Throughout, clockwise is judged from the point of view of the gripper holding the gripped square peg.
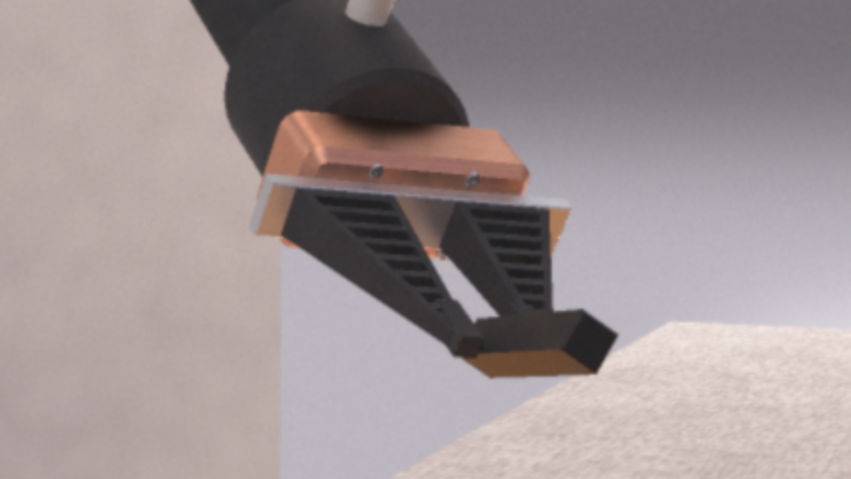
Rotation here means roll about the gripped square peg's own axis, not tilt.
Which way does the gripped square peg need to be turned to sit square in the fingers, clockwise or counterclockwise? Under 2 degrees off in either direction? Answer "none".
clockwise
